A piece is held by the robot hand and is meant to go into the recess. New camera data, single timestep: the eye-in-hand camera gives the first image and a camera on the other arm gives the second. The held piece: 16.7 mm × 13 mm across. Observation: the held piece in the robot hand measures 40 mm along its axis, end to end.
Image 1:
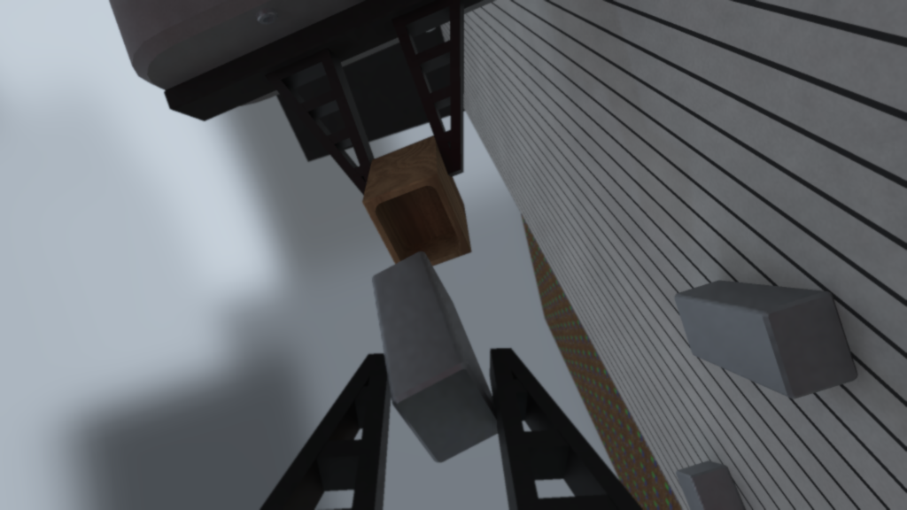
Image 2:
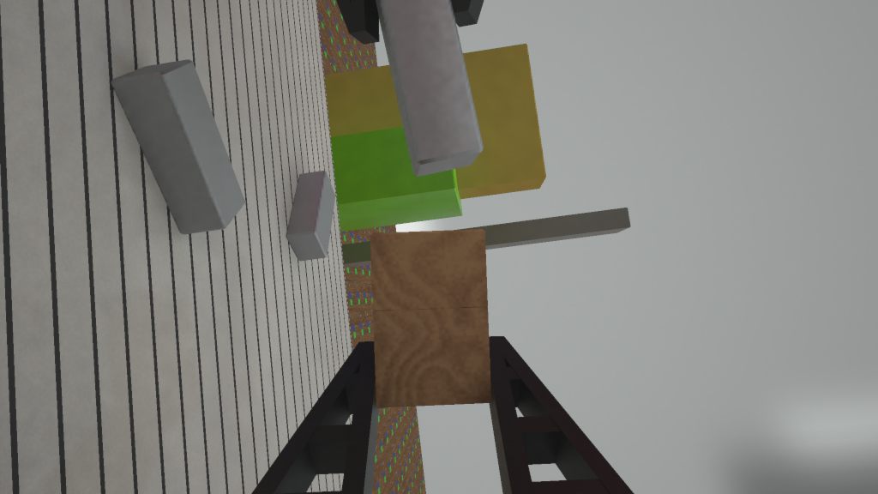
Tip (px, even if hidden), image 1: (413, 290)
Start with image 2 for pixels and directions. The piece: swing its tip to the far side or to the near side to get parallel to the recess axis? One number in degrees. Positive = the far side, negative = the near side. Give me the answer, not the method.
-1
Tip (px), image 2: (447, 165)
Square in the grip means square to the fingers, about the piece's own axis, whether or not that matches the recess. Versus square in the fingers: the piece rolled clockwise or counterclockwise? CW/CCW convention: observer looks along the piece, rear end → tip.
Counterclockwise
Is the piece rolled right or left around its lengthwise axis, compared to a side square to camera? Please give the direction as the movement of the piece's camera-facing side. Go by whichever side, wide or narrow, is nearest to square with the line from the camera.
Right
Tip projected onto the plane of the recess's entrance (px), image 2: (449, 233)
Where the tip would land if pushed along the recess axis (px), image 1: (414, 259)
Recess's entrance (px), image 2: (427, 232)
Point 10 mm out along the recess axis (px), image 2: (425, 178)
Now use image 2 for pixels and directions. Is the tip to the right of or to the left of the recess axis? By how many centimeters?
Right, 0.42 cm
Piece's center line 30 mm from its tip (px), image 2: (414, 17)
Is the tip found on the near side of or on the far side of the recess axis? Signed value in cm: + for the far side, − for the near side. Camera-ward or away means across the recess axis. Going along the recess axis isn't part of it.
0.75
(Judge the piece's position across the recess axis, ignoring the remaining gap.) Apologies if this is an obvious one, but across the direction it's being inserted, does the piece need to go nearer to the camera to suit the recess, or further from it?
nearer
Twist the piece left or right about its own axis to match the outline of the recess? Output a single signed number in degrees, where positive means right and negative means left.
-3
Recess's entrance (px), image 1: (418, 228)
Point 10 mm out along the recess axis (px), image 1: (418, 249)
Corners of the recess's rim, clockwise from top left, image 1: (371, 206), (433, 182), (463, 249), (405, 270)
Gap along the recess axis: 1.36 cm
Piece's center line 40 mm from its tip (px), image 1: (451, 416)
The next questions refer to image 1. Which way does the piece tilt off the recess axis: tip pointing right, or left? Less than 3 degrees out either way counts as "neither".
Left
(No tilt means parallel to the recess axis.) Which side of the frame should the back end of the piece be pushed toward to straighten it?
Left
